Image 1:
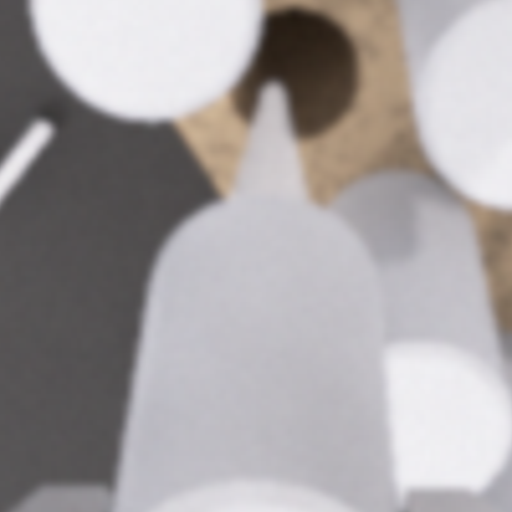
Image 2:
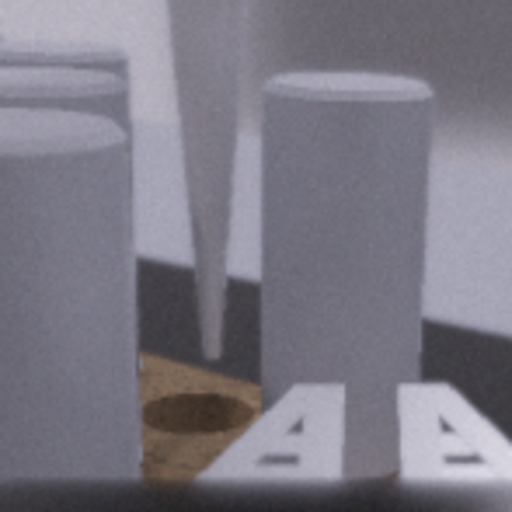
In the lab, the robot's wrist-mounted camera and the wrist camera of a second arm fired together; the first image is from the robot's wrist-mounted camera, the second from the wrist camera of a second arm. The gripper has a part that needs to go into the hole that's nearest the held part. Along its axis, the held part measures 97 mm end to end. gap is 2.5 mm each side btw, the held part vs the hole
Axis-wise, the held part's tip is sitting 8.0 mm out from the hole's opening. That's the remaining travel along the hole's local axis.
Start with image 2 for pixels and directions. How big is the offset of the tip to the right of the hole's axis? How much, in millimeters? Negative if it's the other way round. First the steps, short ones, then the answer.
Tip at x=212, y=356, hole at x=196, y=412
Gap along the axis ≈ 8.0 mm
Pushed straight in, it lands at x=212, y=412
Its miss has a component of 16.4 px to the right
Scale that way ≈ 7.42 px/mm
Offset = 16.4 / 7.42 = 2.2 mm
Final answer: 2.2
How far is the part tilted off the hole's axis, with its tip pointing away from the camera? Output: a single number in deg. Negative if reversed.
0
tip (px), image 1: x=273, y=93
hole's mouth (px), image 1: x=292, y=75
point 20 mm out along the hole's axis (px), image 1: x=292, y=138
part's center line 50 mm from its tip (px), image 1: x=265, y=291
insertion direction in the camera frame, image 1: [0.02, -0.57, 0.82]
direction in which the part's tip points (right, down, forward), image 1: [0.02, -0.57, 0.82]
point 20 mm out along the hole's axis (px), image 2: x=193, y=268
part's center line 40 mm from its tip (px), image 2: x=207, y=44
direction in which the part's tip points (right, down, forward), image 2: [-0.03, 0.92, 0.38]
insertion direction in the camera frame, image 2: [-0.03, 0.92, 0.38]
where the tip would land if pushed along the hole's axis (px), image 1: x=274, y=70
